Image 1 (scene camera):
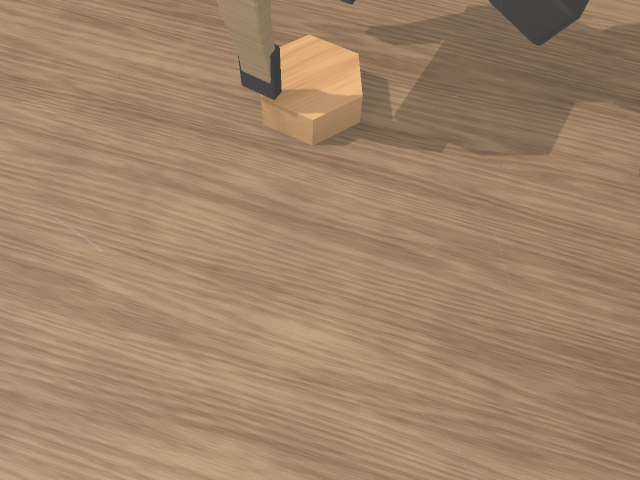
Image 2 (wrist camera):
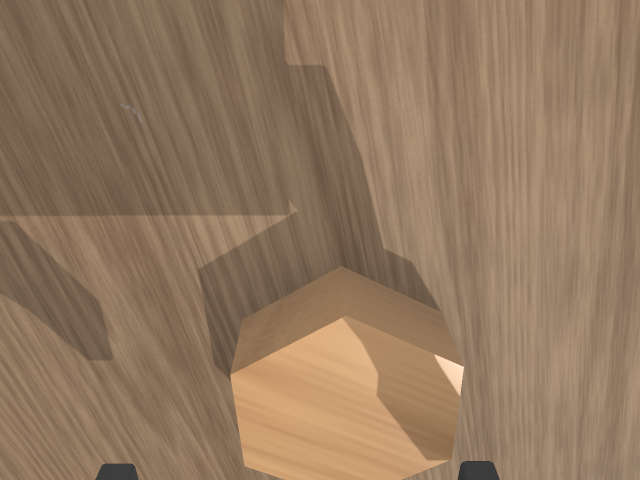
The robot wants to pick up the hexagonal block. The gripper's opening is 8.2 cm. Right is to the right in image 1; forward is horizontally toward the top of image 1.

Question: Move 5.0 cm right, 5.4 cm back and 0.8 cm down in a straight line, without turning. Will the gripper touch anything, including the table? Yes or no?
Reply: No
